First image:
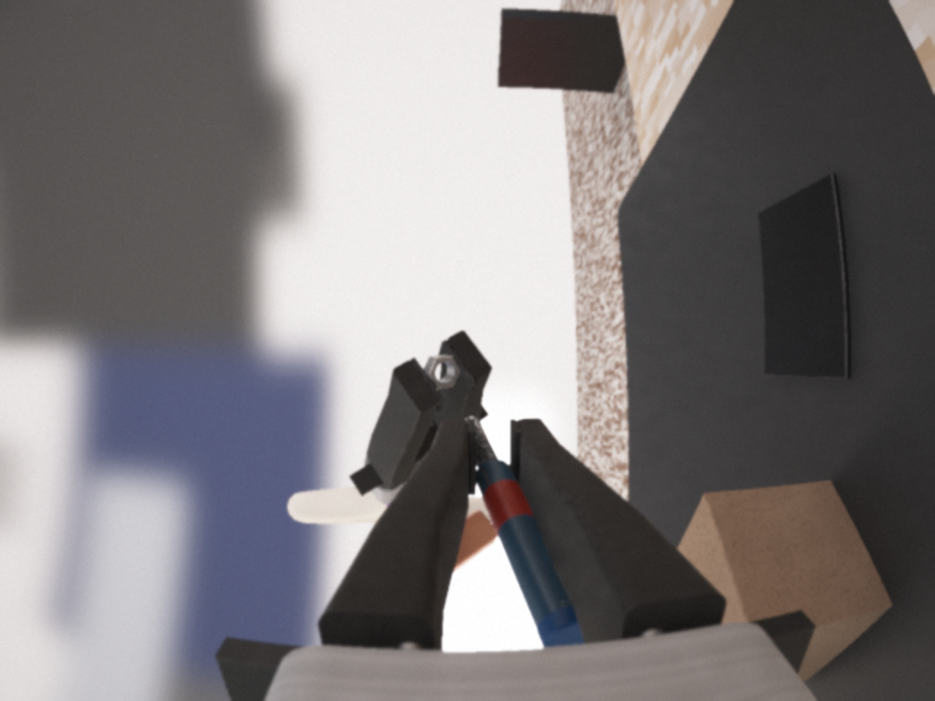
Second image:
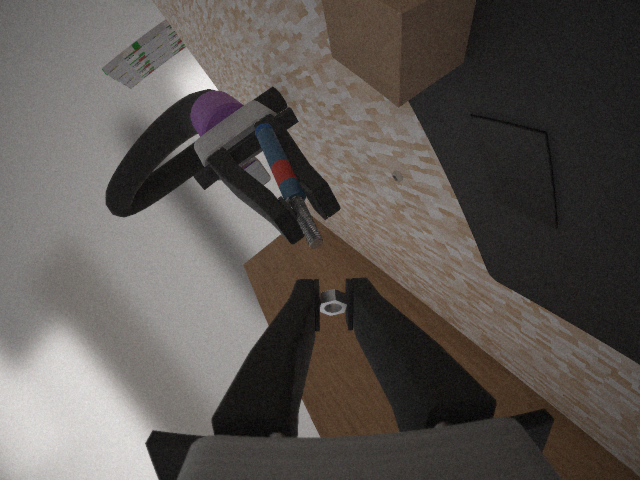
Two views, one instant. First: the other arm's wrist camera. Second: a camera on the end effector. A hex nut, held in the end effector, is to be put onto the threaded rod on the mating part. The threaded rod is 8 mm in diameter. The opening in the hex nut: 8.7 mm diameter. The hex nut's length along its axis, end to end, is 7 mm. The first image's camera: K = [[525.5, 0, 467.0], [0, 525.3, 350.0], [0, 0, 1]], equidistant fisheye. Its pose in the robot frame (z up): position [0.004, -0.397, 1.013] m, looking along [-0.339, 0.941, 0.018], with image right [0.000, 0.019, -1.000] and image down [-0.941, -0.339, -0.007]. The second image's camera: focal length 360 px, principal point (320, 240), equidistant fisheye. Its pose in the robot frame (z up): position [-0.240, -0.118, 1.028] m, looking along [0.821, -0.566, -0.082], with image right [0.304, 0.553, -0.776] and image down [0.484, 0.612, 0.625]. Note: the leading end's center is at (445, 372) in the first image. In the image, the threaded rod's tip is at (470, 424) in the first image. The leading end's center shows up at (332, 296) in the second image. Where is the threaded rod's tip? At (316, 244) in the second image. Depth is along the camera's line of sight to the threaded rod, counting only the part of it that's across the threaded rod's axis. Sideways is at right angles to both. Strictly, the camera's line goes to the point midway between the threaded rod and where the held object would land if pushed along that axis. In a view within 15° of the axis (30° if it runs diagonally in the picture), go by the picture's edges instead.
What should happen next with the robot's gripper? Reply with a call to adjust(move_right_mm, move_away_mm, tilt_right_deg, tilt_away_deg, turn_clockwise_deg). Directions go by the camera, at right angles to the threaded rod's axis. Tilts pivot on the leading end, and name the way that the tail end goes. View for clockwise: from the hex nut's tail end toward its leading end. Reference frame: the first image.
adjust(0.7, 12.0, 20, -7, 0)
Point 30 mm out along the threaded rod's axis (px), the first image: (454, 389)
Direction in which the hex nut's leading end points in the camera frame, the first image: [0.48, 0.11, -0.87]
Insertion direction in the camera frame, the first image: [0.22, 0.37, -0.90]
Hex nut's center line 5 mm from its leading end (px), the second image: (332, 305)
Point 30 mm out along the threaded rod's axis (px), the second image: (339, 293)
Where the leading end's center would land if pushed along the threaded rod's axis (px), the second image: (314, 257)
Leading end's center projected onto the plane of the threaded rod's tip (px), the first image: (457, 400)
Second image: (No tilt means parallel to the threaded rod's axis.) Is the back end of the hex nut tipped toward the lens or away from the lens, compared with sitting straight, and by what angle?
Toward the lens, 12.5°
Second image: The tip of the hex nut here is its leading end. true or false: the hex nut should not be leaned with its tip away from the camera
true
